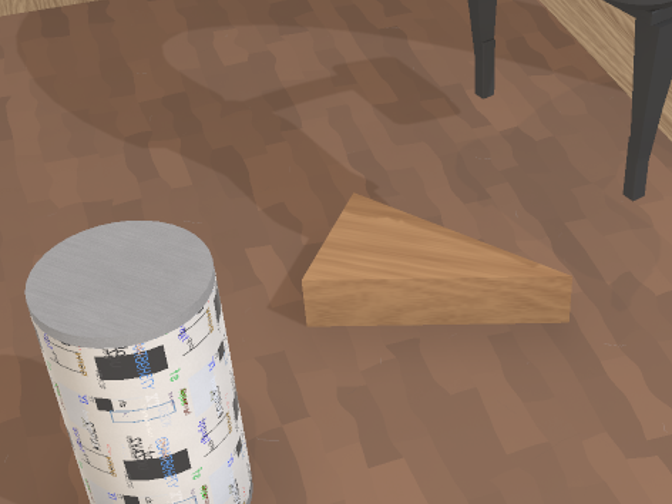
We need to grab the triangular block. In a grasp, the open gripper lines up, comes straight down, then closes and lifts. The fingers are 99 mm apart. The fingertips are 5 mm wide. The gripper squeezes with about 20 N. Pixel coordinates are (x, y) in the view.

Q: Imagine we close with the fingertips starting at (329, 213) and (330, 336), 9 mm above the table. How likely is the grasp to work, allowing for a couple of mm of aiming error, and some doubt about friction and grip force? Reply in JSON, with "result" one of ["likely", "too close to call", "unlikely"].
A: {"result": "too close to call"}
